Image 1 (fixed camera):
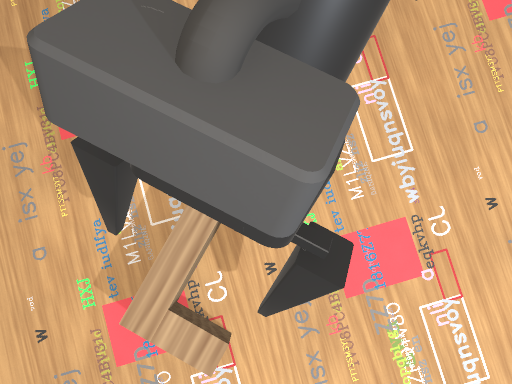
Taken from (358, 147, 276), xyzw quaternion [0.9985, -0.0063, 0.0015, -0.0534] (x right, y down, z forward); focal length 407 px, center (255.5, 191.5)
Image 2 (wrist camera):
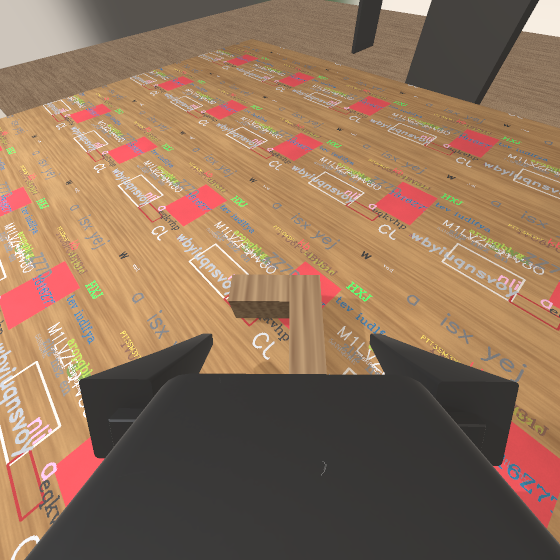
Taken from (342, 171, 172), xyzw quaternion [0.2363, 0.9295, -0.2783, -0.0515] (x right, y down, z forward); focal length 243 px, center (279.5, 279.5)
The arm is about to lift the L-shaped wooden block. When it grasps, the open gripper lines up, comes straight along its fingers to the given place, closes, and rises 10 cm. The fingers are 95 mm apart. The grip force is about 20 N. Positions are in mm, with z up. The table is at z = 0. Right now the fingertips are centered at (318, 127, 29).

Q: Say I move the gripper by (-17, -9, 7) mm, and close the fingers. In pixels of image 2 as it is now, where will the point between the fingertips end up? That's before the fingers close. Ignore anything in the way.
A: (307, 310)

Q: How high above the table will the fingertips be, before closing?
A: 36 mm

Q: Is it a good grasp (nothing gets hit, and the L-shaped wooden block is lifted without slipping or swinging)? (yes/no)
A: no

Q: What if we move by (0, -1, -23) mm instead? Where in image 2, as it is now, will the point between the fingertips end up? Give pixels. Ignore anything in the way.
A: (289, 348)
